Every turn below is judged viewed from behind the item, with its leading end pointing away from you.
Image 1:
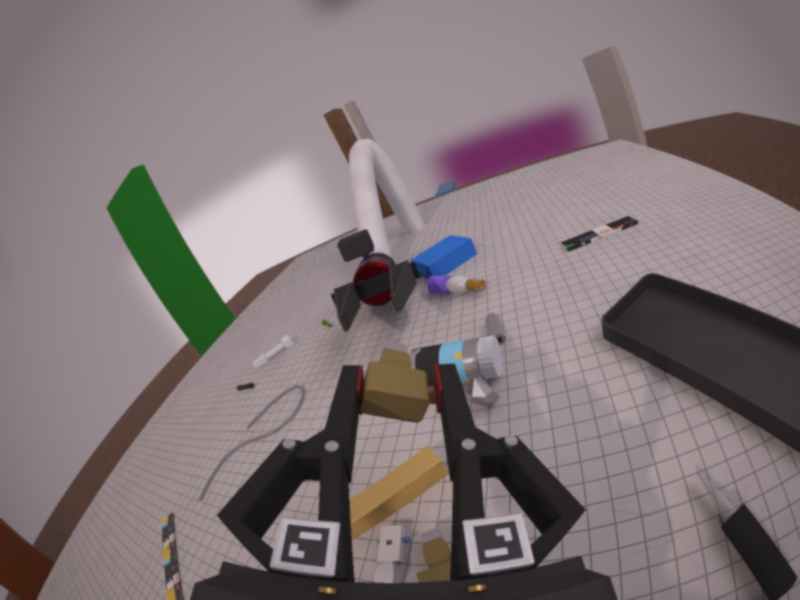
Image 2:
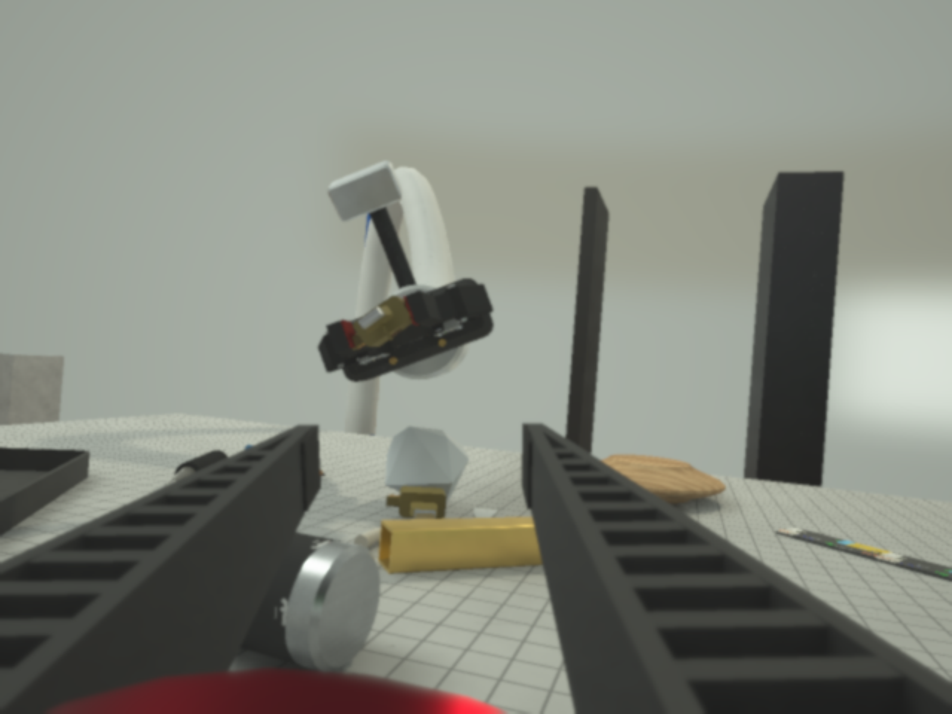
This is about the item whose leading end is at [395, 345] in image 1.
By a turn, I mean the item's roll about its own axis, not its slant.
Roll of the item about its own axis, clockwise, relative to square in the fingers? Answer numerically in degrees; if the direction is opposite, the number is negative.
14.9
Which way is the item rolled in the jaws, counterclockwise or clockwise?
Clockwise
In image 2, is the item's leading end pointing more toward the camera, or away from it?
Toward
